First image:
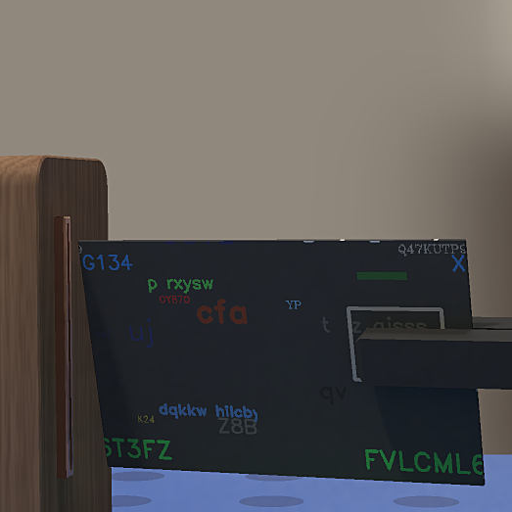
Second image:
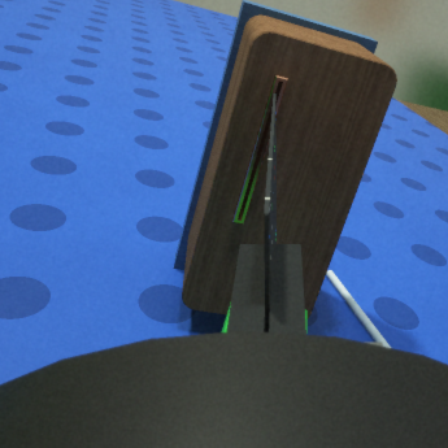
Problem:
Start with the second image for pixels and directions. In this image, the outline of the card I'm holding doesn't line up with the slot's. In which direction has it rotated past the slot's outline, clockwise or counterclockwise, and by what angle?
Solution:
Counterclockwise, 16°.
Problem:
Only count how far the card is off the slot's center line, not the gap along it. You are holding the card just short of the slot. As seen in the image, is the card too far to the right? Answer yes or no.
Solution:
Yes
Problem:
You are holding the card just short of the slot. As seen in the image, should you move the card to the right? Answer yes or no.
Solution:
No
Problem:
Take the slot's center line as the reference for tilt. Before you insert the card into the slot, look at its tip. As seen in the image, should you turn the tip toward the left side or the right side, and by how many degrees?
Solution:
The left side, 6 degrees
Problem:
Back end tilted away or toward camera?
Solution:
toward
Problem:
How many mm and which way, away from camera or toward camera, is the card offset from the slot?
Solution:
5.1 mm away from the camera.
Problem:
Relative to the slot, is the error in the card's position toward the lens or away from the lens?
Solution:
Away from the lens
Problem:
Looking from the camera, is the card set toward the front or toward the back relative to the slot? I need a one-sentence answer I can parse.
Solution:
It is set toward the back.
